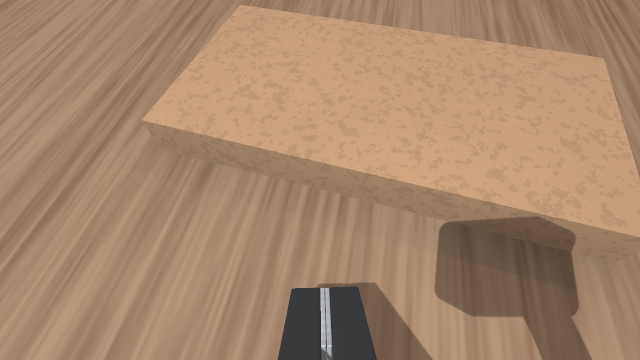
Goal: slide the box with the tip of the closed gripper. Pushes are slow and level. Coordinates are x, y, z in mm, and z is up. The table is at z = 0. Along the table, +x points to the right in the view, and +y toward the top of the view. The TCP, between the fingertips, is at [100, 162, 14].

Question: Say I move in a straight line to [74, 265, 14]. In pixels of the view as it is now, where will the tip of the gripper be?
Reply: [273, 98]

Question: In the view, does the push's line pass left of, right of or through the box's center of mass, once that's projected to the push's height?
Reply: Left of it

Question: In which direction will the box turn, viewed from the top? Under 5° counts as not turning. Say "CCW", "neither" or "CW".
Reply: CW
